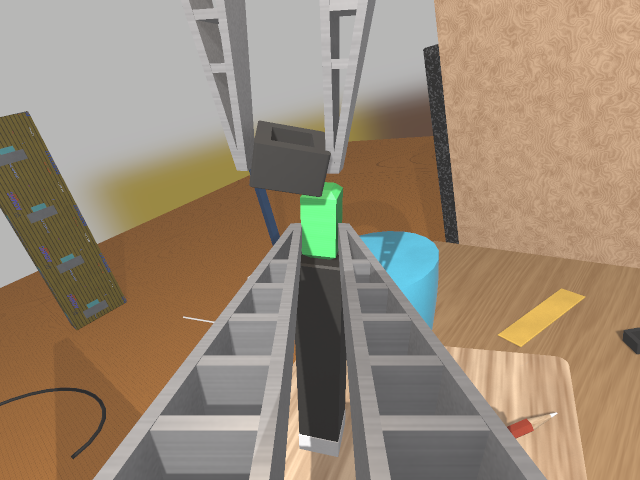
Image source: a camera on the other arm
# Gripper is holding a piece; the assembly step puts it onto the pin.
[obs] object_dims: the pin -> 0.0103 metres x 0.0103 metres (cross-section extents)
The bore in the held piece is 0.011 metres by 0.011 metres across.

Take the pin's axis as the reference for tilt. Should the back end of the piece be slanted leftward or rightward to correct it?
It should be slanted leftward.
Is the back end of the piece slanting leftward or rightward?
It slants rightward.
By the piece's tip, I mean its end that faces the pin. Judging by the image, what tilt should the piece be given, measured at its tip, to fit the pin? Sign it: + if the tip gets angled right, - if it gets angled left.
11°
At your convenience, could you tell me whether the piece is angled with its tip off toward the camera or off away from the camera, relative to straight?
Away
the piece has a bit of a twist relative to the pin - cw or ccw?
ccw
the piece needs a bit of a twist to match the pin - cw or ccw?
cw
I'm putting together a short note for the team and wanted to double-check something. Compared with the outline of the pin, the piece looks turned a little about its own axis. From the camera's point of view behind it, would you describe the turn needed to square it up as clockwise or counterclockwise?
Clockwise
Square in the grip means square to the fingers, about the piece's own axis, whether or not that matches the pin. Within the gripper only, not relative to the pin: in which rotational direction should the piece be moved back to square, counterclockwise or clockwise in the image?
Clockwise
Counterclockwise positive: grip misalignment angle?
+18°
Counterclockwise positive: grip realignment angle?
-18°
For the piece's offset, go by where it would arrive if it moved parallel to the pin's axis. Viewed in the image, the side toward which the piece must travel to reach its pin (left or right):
Right
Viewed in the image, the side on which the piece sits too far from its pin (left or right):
Left
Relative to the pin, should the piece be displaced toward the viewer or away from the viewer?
Away from the viewer
